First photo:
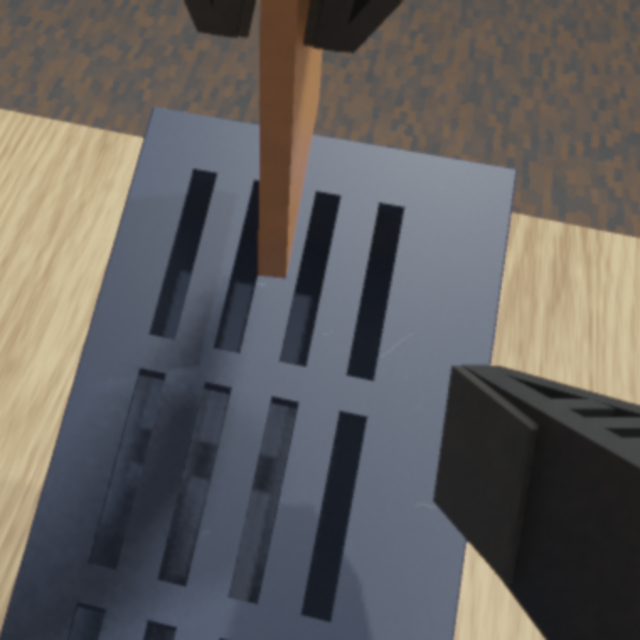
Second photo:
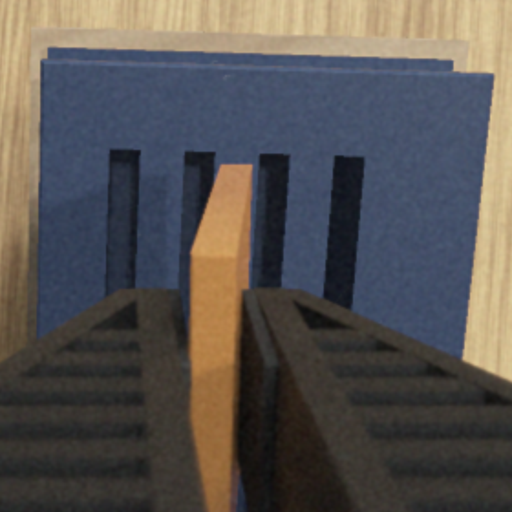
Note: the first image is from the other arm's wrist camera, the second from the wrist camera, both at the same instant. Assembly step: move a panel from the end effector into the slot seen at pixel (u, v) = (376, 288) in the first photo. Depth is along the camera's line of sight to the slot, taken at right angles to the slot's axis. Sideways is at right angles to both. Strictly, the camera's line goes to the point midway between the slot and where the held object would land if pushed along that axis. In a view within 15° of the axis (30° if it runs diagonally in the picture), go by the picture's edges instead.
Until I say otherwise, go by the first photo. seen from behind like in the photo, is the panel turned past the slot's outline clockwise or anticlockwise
anticlockwise

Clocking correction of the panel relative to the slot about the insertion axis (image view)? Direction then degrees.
CW 2 deg

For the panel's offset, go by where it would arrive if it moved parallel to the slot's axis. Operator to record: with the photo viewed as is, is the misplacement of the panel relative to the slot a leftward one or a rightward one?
Leftward

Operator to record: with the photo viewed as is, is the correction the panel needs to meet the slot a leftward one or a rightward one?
Rightward

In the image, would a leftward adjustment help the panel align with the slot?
No

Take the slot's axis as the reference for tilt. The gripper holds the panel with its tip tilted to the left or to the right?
The tip is tilted to the right.

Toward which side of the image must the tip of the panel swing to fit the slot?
Left
